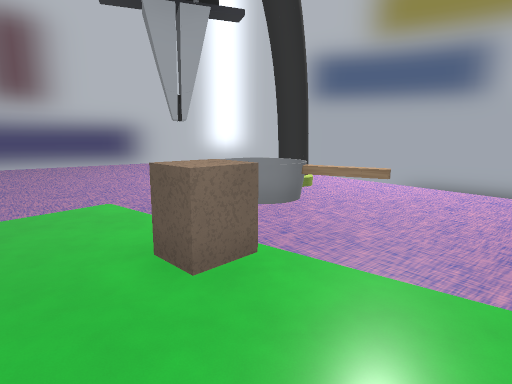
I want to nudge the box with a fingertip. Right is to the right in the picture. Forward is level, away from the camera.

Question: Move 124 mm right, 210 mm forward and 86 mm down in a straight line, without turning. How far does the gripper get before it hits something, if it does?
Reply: About 184 mm
